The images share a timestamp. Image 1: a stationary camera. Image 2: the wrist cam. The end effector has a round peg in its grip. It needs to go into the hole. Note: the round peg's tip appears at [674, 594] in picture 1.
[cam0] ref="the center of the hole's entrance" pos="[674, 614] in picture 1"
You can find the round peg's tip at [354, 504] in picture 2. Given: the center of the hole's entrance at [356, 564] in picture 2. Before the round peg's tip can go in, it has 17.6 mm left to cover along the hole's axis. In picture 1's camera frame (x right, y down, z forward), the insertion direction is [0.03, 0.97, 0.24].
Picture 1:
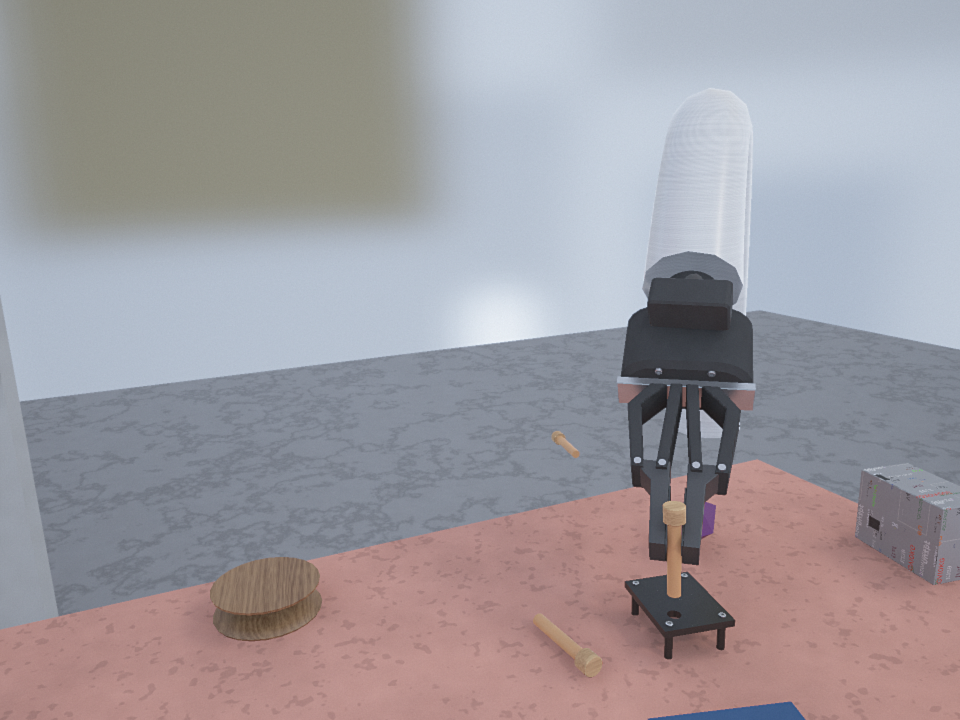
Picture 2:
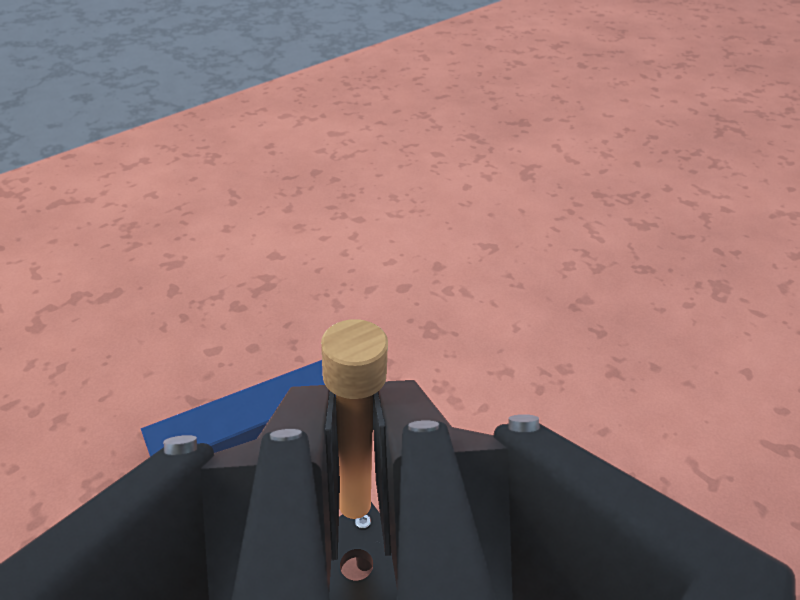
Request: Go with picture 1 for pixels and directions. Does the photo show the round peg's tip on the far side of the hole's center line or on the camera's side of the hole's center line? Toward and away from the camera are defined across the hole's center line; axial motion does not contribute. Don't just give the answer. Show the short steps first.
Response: Picture 1: tip at [674, 594], hole at [674, 614]
Picture 2: tip at [354, 504], hole at [356, 564]
Let g be the gap along the axis, d the offset away from picture 1's camera, and s the offset to the right in picture 1
s ≈ -0.5 mm
In picture 1 it looks 11.5 mm out along the axis: 0.85 g + 0.53 d = 11.5
In picture 2 it looks 14.0 mm out along the axis: 0.47 g - 0.88 d - 0.01 s = 14.0
Solving: g = 17.6 mm, d = -6.5 mm
Final answer: Camera's side
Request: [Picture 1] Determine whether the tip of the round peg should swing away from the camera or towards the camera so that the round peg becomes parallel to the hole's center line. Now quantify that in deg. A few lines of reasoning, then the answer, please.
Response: Tip at [674, 594]
50 mm back along its center line: [674, 516]
If it were straight, that would be at [677, 516]
The difference has a component of 0.0 px towards the camera
At about 0.75 px/mm, that's 0.0 / 0.75 = 0.0 mm
Its back end leans asin(0.0 / 50) = 0° that way
Final answer: 0 degrees
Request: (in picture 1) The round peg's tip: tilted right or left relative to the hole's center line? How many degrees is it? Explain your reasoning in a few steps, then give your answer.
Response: Tip at [674, 594]
50 mm back along its center line: [674, 516]
If it were straight, that would be at [677, 516]
The difference has a component of 2.8 px left
At about 1.79 px/mm, that's 2.8 / 1.79 = 1.6 mm
Its back end leans asin(1.6 / 50) = 2° that way, so its tip points right
Final answer: 2 degrees right
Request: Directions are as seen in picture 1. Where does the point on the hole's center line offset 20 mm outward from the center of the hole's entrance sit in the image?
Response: [675, 584]
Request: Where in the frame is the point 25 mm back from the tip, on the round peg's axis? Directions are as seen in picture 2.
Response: [354, 442]
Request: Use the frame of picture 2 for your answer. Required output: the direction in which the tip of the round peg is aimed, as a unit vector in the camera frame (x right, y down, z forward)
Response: [-0.04, 0.76, 0.64]
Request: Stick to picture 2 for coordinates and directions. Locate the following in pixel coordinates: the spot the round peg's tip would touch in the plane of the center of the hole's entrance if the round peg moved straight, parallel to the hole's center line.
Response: [356, 541]
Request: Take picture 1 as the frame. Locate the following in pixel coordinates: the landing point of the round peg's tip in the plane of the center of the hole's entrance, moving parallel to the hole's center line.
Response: [673, 620]
